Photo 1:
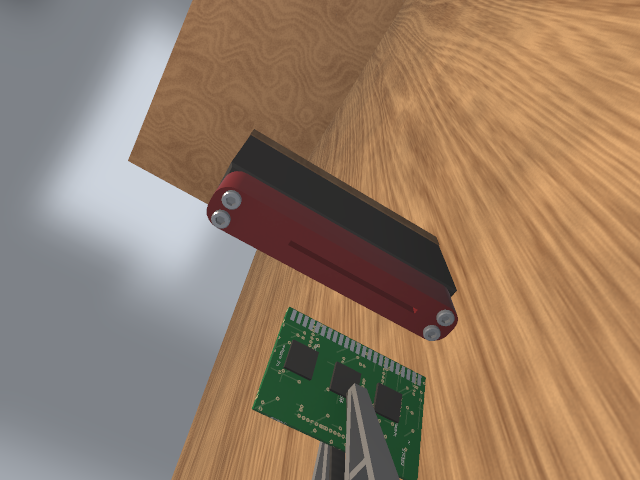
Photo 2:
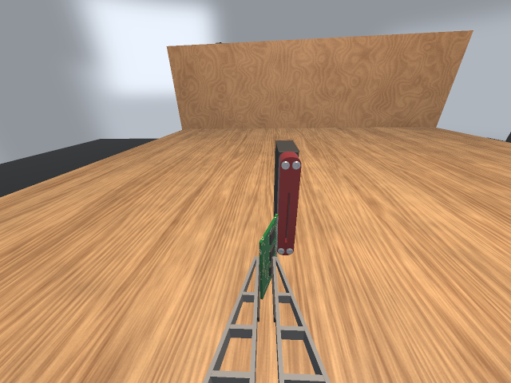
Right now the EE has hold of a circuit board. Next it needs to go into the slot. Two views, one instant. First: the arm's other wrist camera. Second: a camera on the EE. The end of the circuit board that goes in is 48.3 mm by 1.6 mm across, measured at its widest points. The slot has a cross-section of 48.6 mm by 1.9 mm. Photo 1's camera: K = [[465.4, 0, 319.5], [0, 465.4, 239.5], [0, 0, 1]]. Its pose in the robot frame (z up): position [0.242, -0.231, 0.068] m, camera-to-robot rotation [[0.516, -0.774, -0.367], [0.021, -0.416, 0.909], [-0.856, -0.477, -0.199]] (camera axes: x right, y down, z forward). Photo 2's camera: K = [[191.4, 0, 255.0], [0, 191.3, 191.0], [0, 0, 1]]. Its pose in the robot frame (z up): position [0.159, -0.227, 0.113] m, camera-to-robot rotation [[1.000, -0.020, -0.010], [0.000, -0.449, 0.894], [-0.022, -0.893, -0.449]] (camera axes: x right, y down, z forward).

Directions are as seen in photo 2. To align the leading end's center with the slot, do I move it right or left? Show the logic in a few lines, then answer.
Leading end at (276, 241), slot at (287, 219)
Gap along the axis ≈ 18.0 mm
Pushed straight in, it lands at (275, 226)
Its miss has a component of 12.9 px left
Scale that way ≈ 1.23 px/mm
Offset = 12.9 / 1.23 = 10.5 mm
=> right
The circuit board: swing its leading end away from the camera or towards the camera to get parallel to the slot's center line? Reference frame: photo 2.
towards
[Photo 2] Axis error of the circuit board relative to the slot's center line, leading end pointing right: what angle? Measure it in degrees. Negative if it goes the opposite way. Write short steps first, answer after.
Leading end at (276, 241)
30 mm back along its center line: (261, 271)
If it were straight, that would be at (279, 275)
The difference has a component of 17.0 px left
At about 1.64 px/mm, that's 17.0 / 1.64 = 10.4 mm
Its tail end leans asin(10.4 / 30) = 20° that way, so its leading end points right
=> 20
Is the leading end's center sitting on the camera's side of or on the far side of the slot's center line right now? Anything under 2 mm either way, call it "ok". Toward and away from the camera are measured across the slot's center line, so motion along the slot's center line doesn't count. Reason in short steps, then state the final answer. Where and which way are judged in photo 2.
Photo 2: leading end at (276, 241), slot at (287, 219)
Photo 1: leading end at (358, 343), slot at (354, 278)
Let g be the gap along the axis, d the offset away from photo 2's camera, and s the offset to the right in photo 2
s ≈ -10.5 mm
In photo 2 it looks 14.5 mm out along the axis: 0.58 g + 0.81 d + 0.05 s = 14.5
In photo 1 it looks 0.2 mm across the axis (right is positive): 0.89 d + 0.45 s = 0.2
Solving: g = 18.2 mm, d = 5.5 mm
=> far side
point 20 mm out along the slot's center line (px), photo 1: (356, 315)
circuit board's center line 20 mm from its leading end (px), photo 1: (345, 405)
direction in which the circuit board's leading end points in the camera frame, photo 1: [0.23, -0.68, 0.70]
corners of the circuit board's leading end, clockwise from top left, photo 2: (276, 214), (278, 214), (276, 264), (274, 264)
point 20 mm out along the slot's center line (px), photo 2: (290, 235)
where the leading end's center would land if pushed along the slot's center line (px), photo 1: (356, 308)
